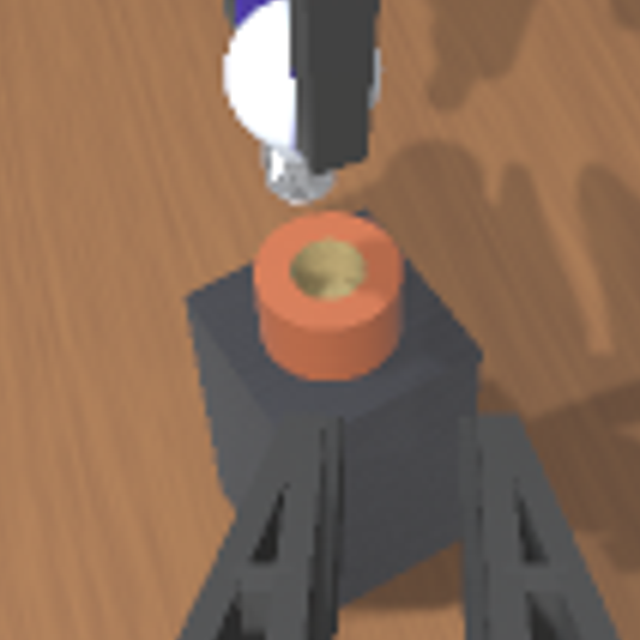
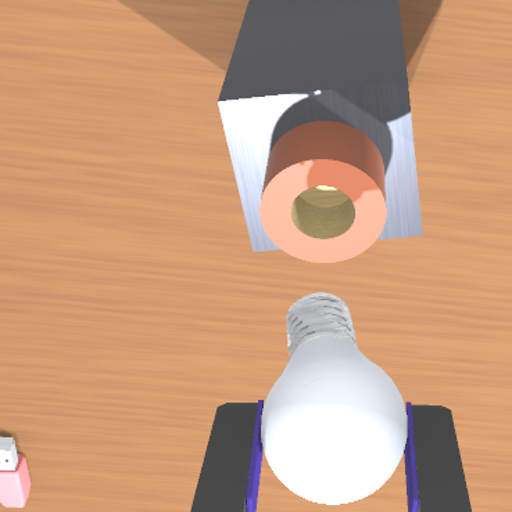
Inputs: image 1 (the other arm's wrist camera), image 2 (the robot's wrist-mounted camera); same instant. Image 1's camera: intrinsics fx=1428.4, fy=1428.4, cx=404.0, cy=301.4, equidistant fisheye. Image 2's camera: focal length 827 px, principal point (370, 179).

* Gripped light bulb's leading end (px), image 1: (300, 173)
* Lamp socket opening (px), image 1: (328, 269)
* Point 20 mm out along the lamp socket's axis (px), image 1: (324, 195)
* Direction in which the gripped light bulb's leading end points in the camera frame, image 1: [-0.08, 0.49, 0.87]
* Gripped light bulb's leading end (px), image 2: (317, 315)
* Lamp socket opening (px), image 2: (323, 213)
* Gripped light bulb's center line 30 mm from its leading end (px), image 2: (337, 445)
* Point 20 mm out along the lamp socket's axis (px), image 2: (319, 273)
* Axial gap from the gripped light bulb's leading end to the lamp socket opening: 27.2 mm
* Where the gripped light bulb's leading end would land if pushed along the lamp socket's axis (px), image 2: (323, 228)
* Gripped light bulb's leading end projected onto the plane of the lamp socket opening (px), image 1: (307, 276)
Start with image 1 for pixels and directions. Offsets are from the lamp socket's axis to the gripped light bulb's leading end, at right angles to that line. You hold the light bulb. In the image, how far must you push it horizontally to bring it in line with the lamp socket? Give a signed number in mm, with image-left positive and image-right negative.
-3.8 mm
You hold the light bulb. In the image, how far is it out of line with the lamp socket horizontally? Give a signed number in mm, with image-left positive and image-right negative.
+3.8 mm
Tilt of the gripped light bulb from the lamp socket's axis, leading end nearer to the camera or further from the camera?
Further
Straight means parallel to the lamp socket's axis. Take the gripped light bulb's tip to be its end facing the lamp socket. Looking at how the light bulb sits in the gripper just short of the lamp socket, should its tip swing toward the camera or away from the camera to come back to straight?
Its tip should swing 7° toward the camera.
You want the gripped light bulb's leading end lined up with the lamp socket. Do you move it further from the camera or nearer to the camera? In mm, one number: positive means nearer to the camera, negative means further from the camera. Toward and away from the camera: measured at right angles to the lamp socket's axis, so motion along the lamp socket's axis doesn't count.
-1.4
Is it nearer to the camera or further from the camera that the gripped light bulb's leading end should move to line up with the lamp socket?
Further
